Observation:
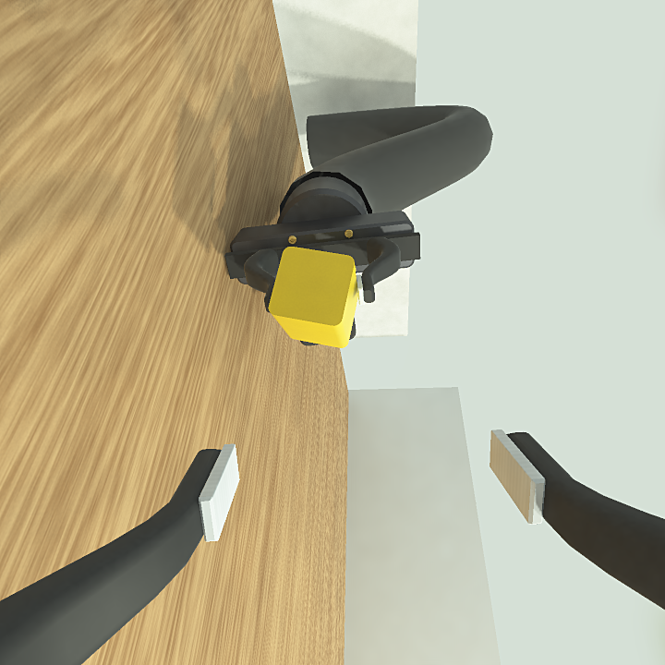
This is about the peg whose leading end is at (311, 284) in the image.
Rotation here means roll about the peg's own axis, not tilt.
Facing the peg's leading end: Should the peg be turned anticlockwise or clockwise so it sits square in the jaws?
Anticlockwise
